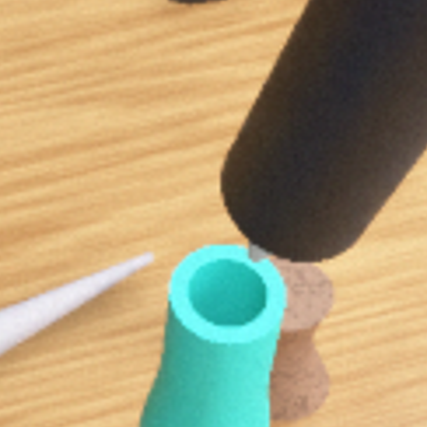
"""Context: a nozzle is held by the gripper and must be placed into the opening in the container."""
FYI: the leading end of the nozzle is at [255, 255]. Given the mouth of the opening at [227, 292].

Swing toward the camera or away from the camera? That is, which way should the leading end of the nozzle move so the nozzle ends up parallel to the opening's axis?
toward
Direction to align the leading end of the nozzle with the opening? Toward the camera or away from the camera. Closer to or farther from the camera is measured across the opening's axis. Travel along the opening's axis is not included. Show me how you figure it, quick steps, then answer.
Leading end at [255, 255], opening at [227, 292]
Gap along the axis ≈ 12.1 mm
Pushed straight in, it lands at [245, 305]
Its miss has a component of 9.0 px toward the camera
Scale that way ≈ 6.16 px/mm
Offset = 9.0 / 6.16 = 1.5 mm
Answer: away
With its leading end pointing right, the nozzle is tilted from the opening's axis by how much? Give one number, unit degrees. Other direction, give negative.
-10
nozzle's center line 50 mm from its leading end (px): [381, 56]
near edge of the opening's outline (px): [221, 326]
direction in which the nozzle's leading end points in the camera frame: [-0.21, 0.52, 0.83]
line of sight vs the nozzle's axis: 29°
